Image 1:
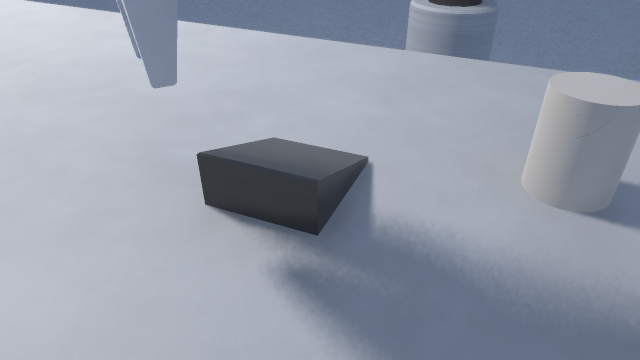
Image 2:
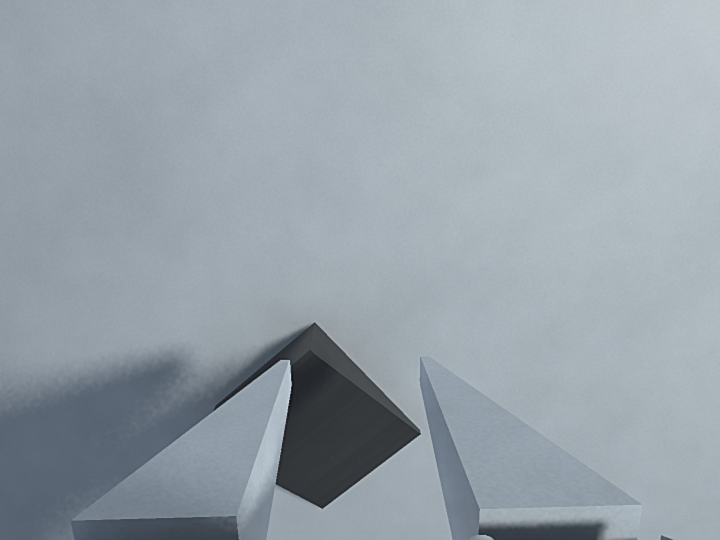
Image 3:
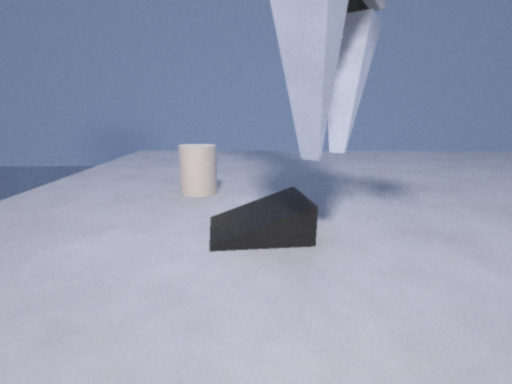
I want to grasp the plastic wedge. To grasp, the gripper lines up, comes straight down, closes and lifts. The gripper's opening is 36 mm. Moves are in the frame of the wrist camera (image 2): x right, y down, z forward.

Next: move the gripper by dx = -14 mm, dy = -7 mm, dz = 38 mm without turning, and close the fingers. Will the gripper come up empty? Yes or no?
Yes
